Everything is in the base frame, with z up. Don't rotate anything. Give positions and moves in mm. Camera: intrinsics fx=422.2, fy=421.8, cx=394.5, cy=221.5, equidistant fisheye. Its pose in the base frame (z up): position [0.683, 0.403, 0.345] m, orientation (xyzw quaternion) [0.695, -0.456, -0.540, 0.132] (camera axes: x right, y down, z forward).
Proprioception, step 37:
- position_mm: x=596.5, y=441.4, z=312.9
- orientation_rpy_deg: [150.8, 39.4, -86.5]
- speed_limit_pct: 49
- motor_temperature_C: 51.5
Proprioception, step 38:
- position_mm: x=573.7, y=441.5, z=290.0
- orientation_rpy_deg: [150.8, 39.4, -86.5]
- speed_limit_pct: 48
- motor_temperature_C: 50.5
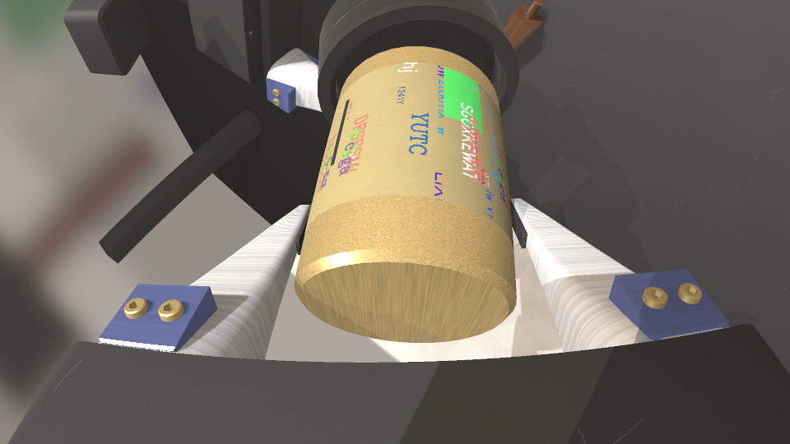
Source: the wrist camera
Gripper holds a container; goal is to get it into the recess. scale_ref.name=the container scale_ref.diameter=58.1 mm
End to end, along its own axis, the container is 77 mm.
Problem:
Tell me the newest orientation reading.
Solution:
[150.8, 39.4, -86.5]
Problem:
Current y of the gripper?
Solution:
441.5
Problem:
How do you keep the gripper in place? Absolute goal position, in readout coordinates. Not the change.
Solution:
x=573.7, y=441.5, z=290.0
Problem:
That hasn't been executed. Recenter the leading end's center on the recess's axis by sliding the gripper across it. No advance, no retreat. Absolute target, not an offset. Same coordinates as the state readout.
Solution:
x=571.4, y=439.8, z=288.4
